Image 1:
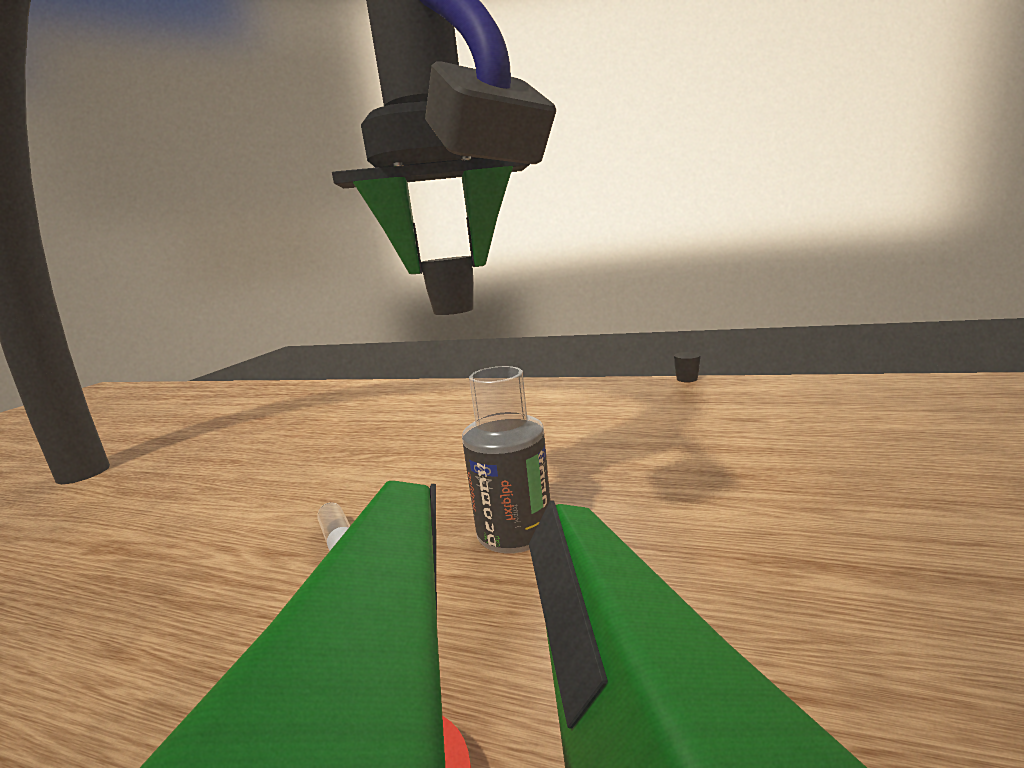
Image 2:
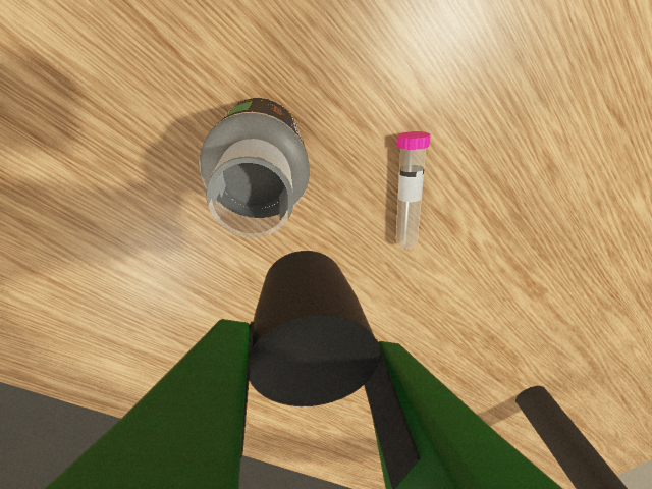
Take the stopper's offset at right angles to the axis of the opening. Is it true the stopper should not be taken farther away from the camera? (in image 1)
Yes
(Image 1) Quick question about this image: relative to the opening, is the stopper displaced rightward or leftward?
It's displaced leftward.
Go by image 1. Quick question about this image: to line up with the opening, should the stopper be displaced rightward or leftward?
It should be displaced rightward.
